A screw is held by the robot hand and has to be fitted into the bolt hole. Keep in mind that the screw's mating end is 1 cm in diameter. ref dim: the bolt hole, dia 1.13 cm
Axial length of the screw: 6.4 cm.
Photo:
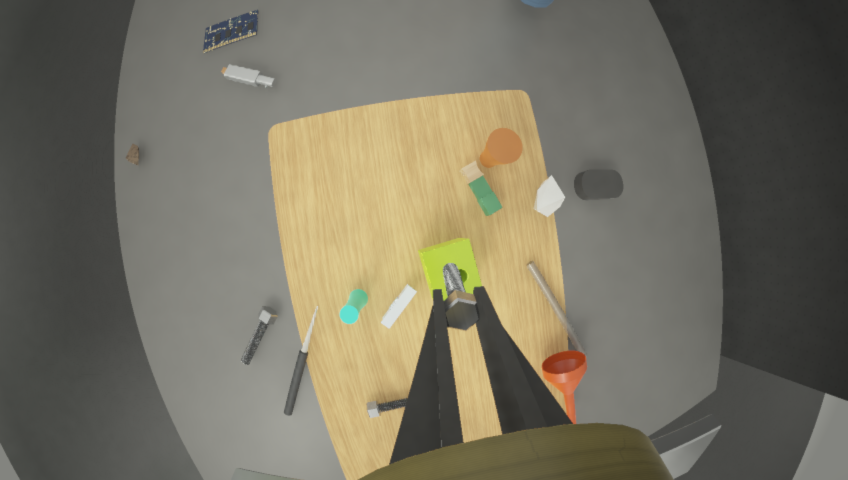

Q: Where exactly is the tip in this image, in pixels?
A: [450, 269]
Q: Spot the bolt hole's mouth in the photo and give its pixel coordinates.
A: [460, 276]
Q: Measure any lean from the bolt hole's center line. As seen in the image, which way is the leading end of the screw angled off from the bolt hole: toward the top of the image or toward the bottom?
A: top
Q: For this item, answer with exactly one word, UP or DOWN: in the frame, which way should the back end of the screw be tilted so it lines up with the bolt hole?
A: UP
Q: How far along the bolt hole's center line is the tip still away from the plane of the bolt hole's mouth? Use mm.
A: Hard to tell when looking along the axis: probably 30 to 56 mm. A side view would settle it.
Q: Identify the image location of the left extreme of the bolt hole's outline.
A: [453, 276]
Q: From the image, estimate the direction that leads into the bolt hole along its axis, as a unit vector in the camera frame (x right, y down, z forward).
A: [-0.08, -0.02, 1.00]
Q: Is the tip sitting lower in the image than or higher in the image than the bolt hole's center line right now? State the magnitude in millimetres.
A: Higher, 10 mm
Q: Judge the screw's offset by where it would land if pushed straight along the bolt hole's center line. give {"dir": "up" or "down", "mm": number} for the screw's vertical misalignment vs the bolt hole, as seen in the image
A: {"dir": "up", "mm": 10}
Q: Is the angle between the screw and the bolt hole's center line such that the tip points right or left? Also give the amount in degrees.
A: Right, 4°
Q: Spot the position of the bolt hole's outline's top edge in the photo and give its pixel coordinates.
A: [460, 269]
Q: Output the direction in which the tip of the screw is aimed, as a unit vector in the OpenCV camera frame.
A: [-0.01, -0.24, 0.97]
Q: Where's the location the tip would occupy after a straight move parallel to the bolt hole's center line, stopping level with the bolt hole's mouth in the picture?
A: [440, 263]
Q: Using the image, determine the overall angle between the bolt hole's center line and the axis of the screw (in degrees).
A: 14°
